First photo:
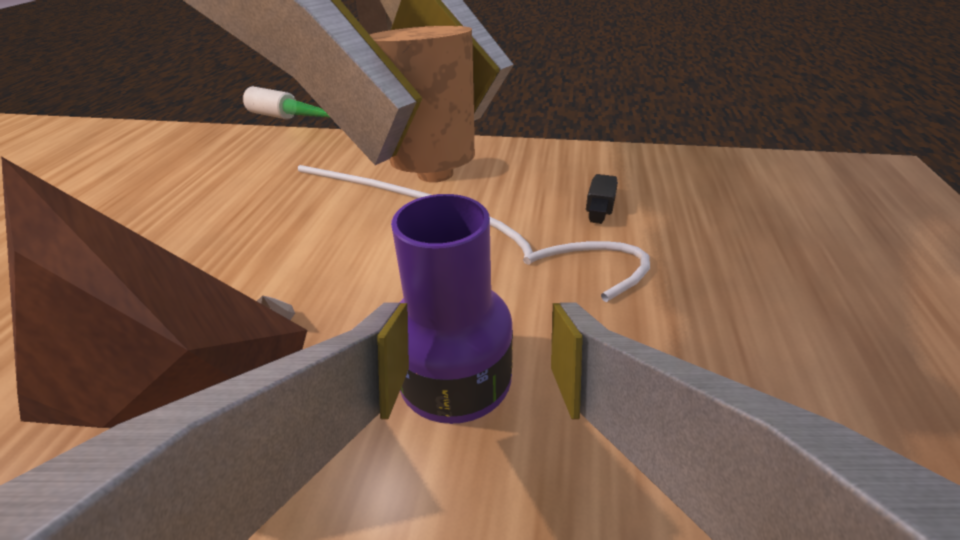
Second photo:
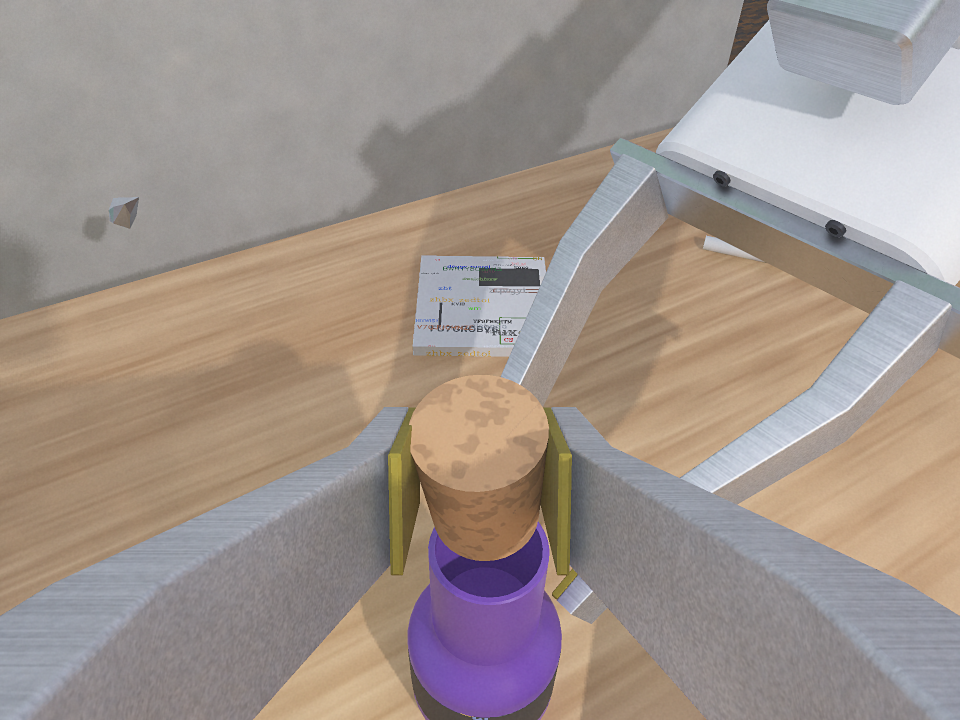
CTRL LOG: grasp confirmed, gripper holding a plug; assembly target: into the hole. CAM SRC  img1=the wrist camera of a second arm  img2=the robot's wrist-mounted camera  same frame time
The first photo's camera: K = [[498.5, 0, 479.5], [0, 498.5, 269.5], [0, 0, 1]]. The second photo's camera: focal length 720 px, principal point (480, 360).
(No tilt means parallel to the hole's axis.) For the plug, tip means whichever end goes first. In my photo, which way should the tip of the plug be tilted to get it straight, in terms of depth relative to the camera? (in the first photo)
Away from the camera
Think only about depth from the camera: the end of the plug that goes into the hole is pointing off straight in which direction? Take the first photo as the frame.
Toward the camera
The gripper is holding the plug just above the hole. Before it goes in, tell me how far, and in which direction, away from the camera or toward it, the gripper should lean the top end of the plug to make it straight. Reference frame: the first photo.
7 degrees, toward the camera
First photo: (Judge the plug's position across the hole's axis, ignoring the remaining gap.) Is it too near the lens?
No
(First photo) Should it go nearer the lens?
Yes
